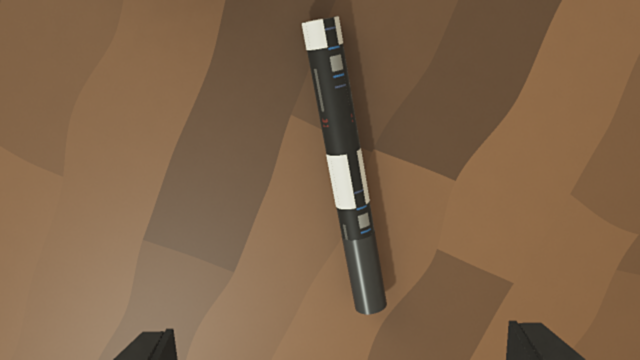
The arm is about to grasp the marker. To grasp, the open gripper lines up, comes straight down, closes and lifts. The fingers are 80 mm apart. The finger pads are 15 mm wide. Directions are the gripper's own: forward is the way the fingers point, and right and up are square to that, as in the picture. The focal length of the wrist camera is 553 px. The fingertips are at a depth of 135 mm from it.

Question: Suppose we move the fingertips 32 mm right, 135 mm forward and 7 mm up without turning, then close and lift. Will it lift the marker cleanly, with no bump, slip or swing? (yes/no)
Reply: yes

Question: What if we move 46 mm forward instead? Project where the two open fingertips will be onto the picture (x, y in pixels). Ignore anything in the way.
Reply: (214, 268) and (462, 261)
